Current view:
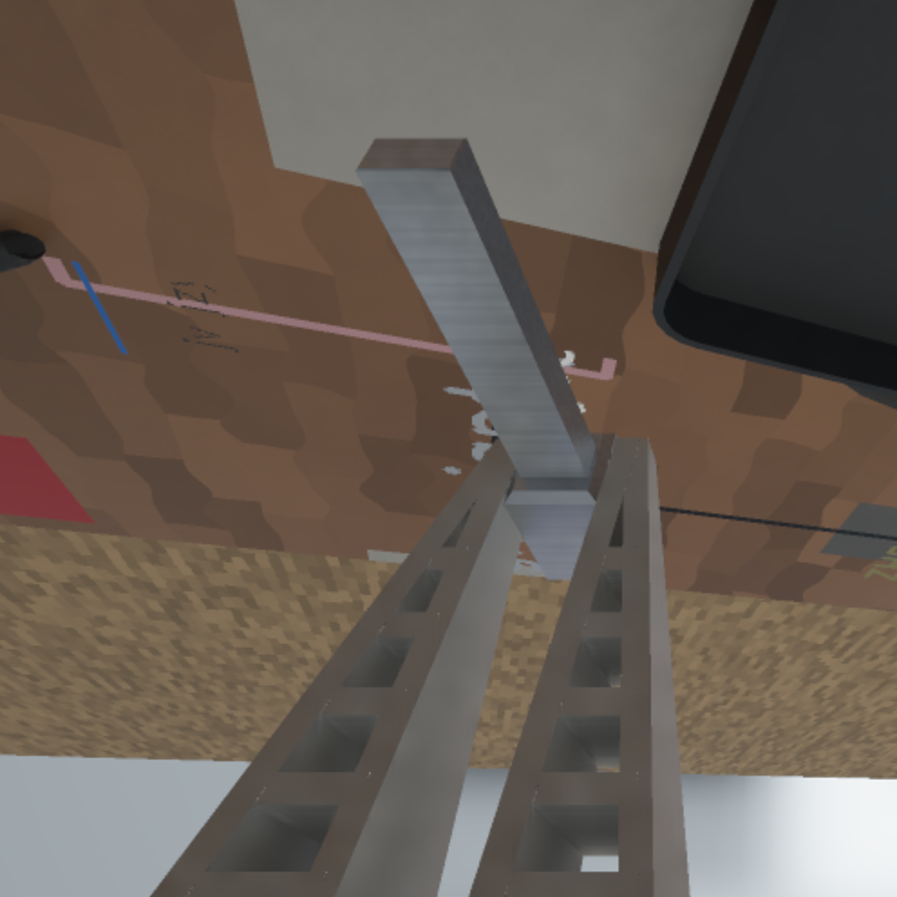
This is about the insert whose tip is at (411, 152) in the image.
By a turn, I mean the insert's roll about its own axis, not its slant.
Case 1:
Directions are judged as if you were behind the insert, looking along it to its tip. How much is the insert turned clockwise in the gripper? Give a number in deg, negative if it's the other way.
0

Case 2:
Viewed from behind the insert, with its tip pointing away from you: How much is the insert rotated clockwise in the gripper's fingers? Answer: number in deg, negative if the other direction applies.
0

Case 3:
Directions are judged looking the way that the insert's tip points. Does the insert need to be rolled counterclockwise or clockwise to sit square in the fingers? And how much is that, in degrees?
0°
